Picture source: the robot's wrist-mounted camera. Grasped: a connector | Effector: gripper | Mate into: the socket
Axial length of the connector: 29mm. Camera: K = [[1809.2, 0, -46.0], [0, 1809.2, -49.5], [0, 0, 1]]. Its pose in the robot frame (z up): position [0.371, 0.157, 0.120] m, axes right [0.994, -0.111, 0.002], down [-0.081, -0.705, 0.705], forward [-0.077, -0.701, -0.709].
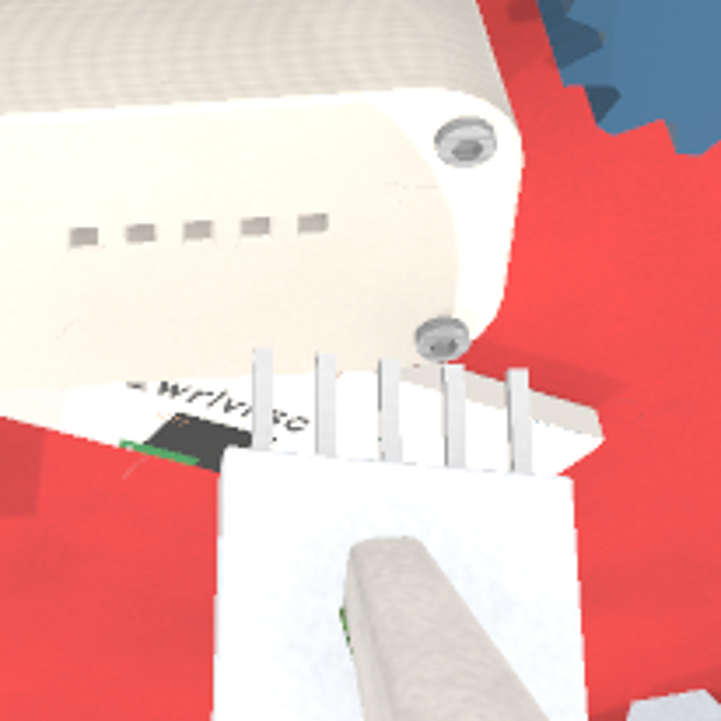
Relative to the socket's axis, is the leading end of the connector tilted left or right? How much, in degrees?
Right, 10°
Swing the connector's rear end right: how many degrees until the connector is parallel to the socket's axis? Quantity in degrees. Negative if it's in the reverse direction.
10
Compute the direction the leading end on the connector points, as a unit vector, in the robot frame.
[0.13, 0.25, -0.96]
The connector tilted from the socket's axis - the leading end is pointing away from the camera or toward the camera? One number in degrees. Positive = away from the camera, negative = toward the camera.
-19
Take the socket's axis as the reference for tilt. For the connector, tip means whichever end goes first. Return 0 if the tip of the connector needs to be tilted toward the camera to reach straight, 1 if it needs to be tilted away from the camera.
1
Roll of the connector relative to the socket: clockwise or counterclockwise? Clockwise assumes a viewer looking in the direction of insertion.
Clockwise
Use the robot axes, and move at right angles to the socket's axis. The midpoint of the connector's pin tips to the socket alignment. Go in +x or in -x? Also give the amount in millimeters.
-x, 13.9 mm
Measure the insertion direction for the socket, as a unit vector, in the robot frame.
[0.00, -0.10, -1.00]
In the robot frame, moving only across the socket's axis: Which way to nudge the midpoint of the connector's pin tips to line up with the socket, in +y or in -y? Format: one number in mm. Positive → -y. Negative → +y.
0.4
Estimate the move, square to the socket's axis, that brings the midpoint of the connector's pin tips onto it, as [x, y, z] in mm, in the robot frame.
[-13.9, -0.4, 0.1]
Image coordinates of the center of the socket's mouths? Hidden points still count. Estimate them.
(199, 232)
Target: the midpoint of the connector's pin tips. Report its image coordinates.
(389, 361)
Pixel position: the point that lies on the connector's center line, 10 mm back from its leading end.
(391, 485)
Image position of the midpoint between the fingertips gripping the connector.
(370, 655)
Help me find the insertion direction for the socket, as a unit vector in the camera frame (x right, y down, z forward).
[0.01, -0.63, 0.77]
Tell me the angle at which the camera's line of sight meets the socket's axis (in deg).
49°
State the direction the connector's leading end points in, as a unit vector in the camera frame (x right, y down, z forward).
[0.10, -0.86, 0.49]
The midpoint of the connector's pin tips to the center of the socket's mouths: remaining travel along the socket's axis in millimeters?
15.6 mm
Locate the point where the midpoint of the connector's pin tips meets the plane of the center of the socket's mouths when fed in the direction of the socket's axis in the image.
(357, 218)
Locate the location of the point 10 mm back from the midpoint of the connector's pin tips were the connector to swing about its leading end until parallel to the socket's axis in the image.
(412, 466)
